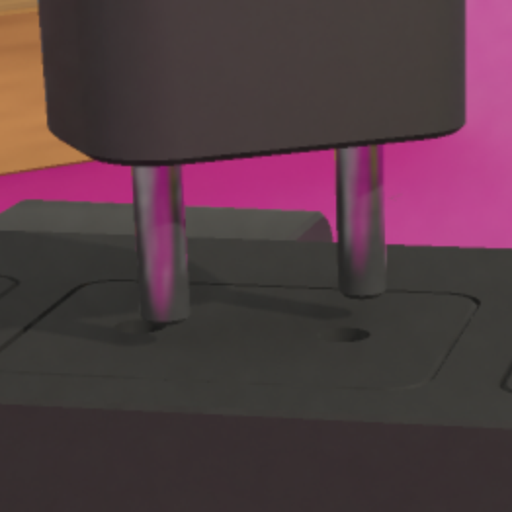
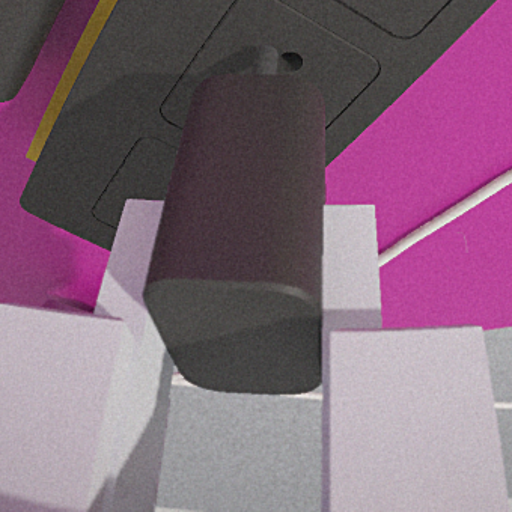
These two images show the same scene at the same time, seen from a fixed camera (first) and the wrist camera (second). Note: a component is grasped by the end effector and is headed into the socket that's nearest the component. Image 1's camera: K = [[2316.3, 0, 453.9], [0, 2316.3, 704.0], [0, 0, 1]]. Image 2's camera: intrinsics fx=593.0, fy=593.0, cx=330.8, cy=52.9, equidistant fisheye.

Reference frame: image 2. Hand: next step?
Turn the component 36 degrees clockwise, as seen from its rear end. Shift the component 1.1 mm left and 2.1 mm away from the camera. Then slide it straight in.
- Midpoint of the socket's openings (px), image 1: x=241, y=330
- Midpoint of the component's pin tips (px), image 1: x=265, y=307
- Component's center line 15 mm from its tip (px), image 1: x=258, y=139
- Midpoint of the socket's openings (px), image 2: x=264, y=92
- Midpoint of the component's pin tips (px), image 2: x=270, y=92
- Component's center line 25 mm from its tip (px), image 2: x=258, y=188
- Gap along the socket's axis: 2.2 mm
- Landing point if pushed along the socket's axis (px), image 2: x=270, y=85
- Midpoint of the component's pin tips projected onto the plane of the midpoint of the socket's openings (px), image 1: x=266, y=331
